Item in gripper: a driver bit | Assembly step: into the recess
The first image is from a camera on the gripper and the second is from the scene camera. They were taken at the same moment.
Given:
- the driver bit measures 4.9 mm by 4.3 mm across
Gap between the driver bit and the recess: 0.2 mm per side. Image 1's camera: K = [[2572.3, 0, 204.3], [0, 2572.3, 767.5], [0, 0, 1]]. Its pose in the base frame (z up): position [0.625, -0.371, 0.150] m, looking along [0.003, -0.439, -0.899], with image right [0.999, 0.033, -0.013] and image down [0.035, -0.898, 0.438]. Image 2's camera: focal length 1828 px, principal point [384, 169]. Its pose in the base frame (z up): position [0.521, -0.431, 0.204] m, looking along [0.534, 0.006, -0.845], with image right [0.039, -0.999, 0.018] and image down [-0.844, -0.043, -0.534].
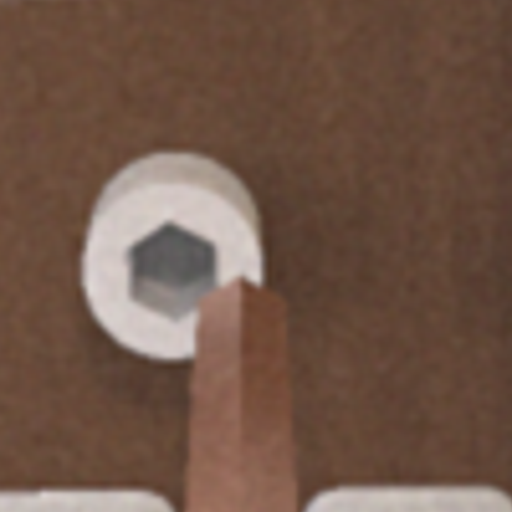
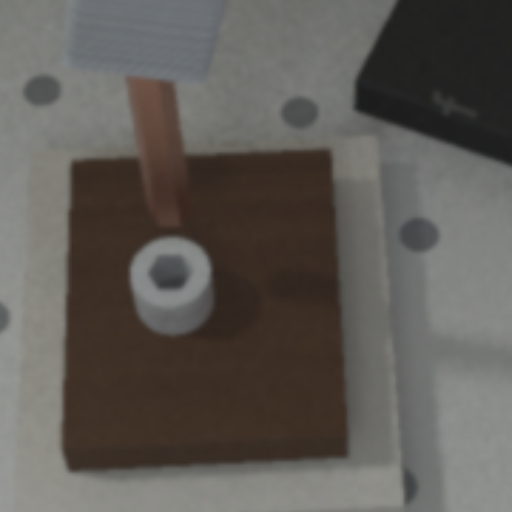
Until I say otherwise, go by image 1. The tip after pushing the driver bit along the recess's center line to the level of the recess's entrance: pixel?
[241, 280]
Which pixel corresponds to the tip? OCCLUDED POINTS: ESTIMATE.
[241, 322]
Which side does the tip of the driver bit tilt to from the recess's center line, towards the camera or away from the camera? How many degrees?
0 degrees
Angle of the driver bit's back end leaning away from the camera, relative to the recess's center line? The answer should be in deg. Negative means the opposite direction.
0
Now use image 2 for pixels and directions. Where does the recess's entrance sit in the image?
[170, 271]
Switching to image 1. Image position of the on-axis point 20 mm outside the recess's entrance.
[161, 391]
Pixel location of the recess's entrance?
[172, 272]
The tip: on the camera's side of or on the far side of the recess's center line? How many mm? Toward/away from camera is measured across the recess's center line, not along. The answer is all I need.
Far side, 0.3 mm
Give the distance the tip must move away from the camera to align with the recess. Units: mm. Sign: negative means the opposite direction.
-0.3
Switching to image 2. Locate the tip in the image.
[170, 211]
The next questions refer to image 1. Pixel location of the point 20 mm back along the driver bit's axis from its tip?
[241, 458]
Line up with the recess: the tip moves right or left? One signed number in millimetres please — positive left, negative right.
3.5
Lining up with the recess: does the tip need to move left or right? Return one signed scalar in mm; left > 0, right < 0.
3.5
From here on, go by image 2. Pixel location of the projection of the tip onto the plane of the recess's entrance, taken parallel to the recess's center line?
[175, 245]
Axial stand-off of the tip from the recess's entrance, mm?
7.7 mm
